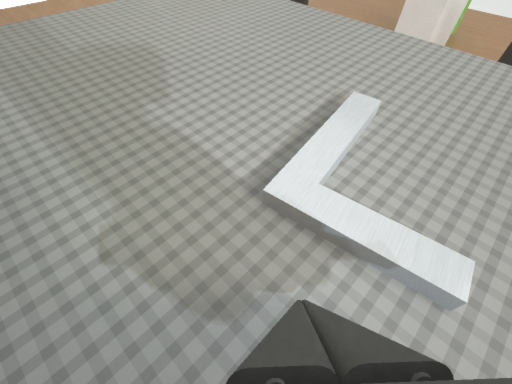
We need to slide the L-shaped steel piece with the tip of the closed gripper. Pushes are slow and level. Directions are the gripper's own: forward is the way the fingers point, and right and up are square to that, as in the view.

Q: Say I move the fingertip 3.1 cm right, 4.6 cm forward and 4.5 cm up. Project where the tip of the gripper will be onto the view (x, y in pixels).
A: [338, 189]

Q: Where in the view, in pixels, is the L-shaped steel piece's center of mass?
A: [344, 174]

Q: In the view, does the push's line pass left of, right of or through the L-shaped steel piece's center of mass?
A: Through it

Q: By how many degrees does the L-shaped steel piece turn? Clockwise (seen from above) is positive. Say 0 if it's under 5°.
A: 0
